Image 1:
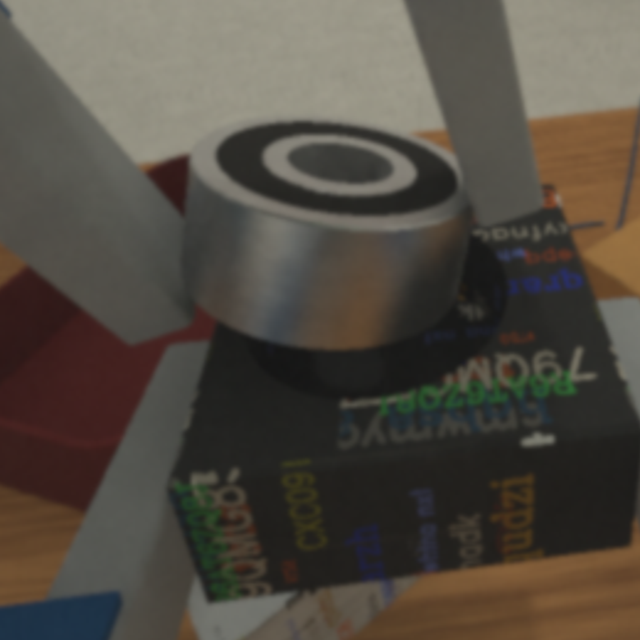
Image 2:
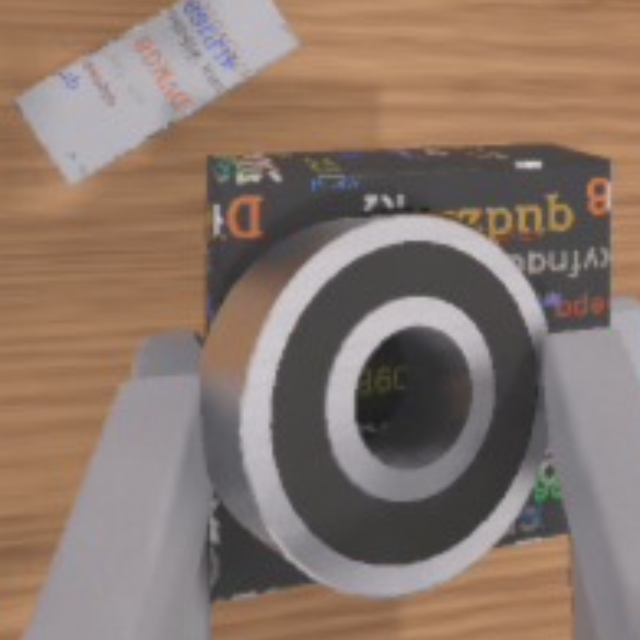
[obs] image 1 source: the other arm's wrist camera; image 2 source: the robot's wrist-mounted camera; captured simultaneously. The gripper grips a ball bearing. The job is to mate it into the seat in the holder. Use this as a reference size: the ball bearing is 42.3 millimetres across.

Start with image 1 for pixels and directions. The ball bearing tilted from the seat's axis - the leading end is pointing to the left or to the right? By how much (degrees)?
15° left

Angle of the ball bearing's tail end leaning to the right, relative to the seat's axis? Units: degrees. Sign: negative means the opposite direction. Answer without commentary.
+15

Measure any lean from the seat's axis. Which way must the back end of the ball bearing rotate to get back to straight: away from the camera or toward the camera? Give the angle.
Toward the camera, 8°

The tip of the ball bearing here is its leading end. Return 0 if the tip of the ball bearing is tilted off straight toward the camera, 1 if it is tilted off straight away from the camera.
0

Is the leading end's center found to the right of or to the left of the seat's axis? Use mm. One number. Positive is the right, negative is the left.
-7.4
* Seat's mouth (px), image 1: [377, 290]
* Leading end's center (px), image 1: [325, 264]
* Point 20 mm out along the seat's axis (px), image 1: [364, 187]
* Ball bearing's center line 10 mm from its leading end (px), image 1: [334, 206]
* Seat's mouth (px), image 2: [395, 356]
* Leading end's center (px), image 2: [353, 379]
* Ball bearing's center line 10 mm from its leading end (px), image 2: [387, 388]
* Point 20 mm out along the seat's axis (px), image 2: [434, 407]
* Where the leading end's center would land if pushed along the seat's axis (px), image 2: [344, 364]
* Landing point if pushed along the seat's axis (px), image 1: [330, 295]
